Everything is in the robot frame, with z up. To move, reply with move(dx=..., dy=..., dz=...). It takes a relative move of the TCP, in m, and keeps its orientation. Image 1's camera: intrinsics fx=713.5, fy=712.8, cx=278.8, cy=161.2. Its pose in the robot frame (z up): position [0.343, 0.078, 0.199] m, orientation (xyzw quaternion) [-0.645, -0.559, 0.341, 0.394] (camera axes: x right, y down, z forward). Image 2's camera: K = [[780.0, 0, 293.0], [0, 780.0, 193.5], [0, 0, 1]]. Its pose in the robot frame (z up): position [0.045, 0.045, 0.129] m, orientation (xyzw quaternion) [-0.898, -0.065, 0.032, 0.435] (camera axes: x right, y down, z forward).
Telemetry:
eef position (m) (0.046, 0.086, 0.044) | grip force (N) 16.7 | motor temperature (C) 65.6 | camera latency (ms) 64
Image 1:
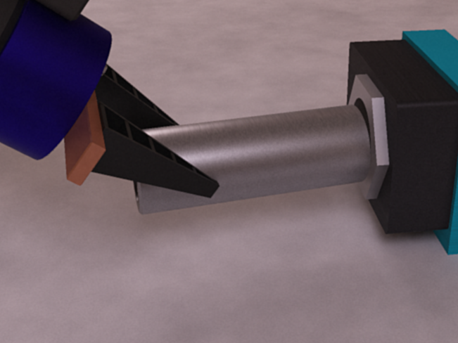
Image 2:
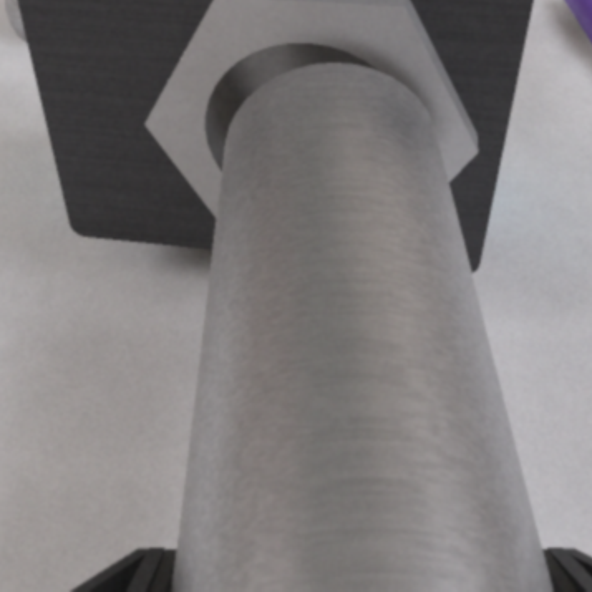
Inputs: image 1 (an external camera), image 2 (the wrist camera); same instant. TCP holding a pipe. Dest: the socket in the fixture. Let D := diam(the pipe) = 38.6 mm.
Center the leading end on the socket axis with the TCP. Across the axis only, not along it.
move(dx=-0.005, dy=0.000, dz=0.001)
